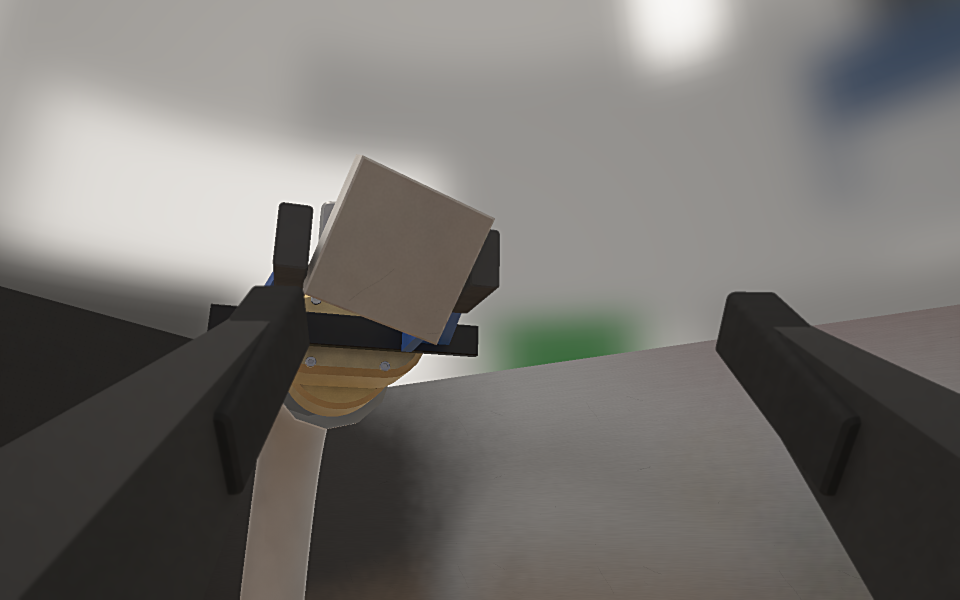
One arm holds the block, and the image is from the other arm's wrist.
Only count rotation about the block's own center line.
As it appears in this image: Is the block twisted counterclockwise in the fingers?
No
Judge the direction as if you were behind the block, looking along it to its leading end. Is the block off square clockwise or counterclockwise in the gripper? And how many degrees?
Counterclockwise, 17°
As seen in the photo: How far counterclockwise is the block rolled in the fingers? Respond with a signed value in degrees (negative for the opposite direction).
-17
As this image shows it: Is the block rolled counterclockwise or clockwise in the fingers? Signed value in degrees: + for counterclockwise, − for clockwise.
-17
